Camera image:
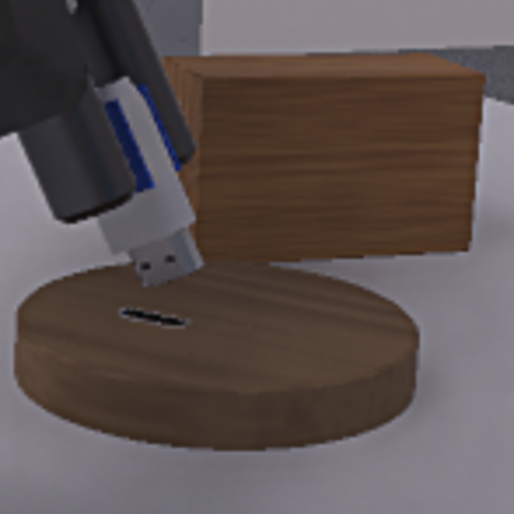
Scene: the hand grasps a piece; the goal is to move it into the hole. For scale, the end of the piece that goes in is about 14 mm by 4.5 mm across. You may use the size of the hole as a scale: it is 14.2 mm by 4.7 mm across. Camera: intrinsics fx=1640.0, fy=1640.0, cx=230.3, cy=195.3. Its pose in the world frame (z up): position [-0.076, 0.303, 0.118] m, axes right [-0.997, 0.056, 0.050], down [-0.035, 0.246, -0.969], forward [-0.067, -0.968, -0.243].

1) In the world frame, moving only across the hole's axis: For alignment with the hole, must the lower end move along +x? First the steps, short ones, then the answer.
Move right ≈ -3.5 mm, along [-1.00, 0.03, 0.00]
Move farther from the camera ≈ -0.6 mm, along [-0.03, -1.00, 0.00]
x: -3.5 × -1.0 + -0.6 × -0.03 = 3.5 mm
Final answer: Yes
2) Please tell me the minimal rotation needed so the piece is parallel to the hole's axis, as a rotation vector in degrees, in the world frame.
[-6, -25, 0]
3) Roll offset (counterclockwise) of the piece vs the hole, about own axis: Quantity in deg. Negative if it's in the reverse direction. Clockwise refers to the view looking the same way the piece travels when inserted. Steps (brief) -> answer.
Across its lower end, its midline runs from (143, 286) to (199, 269)
Matched to the hole, that would run from (143, 286) to (199, 269)
So it's rolled about 0°
Final answer: 0
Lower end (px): (171, 278)
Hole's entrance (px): (152, 318)
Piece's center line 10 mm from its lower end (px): (151, 233)
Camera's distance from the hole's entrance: 33.1 cm
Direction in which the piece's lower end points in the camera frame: [0.39, 0.91, 0.14]
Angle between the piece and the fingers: 0°
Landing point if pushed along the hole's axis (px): (169, 317)
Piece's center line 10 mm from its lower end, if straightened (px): (173, 230)
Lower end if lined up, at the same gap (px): (153, 278)
